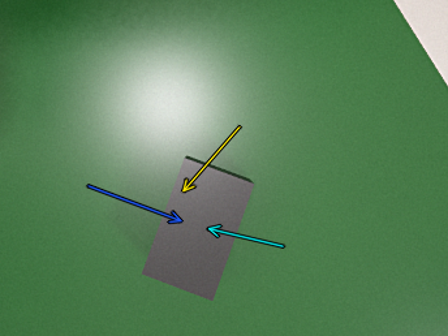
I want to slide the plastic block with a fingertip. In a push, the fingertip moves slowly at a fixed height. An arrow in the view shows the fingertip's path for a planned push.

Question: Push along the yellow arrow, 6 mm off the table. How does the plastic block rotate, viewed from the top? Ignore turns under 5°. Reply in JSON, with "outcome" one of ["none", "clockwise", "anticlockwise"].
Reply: {"outcome": "anticlockwise"}
